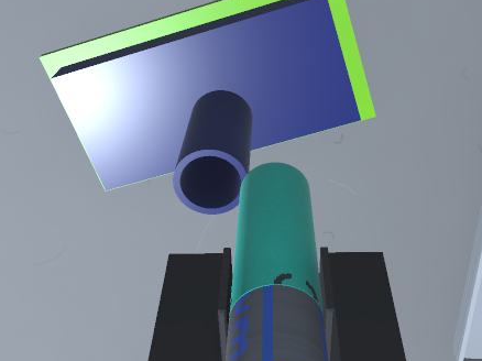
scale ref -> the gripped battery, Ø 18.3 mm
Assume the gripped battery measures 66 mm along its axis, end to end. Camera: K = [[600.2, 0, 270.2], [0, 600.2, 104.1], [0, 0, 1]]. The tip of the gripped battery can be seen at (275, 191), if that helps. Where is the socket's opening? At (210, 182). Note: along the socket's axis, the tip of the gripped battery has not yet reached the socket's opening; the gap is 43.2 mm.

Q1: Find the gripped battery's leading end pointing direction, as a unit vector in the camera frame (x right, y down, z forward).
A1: [0.00, -0.41, 0.91]
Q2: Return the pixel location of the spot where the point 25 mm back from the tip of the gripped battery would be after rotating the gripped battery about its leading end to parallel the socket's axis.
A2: (275, 251)
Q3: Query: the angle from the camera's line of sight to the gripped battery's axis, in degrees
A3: 33
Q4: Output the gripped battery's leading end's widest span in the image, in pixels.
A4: 69
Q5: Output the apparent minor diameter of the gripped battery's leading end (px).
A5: 59
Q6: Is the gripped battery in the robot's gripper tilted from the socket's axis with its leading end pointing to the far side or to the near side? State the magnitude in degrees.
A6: 1° to the near side
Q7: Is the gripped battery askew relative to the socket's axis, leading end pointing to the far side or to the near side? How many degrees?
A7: 1° to the near side
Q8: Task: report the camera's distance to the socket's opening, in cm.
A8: 20.9 cm
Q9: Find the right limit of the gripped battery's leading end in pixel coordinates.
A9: (309, 194)
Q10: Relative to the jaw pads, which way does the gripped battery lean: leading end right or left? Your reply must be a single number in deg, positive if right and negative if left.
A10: 0
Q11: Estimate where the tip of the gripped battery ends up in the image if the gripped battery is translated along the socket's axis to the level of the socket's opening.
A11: (274, 121)
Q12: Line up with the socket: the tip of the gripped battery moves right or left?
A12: left
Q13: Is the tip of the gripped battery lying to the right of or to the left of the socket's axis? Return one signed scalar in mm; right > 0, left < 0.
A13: +19
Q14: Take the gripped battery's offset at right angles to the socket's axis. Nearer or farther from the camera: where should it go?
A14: farther
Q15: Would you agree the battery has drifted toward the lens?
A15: Yes
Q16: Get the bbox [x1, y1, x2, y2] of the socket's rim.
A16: [179, 156, 240, 208]
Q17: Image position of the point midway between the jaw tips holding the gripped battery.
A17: (275, 274)
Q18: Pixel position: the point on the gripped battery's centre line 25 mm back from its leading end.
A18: (275, 252)
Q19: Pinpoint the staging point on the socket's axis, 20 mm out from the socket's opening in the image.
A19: (204, 216)
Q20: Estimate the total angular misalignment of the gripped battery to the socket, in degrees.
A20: 1
